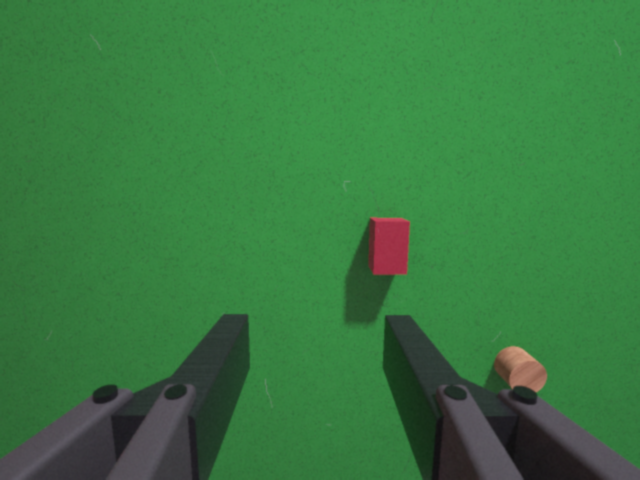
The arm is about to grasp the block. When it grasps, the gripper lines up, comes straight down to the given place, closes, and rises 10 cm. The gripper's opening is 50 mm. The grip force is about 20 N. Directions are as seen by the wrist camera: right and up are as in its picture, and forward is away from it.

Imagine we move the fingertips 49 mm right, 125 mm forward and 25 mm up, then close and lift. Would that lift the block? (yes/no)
yes
